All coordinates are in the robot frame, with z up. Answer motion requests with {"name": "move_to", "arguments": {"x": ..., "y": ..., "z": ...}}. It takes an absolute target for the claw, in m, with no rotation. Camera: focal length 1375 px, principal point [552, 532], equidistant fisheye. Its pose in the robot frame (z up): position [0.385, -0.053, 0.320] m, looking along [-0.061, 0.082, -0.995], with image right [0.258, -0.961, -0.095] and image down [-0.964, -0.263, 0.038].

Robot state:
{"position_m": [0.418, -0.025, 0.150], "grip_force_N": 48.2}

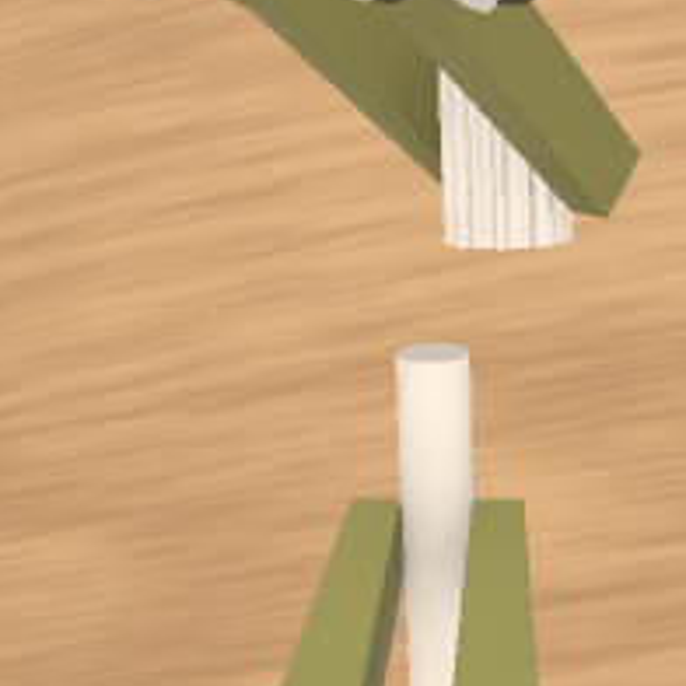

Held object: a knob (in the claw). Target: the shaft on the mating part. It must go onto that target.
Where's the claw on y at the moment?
-0.025
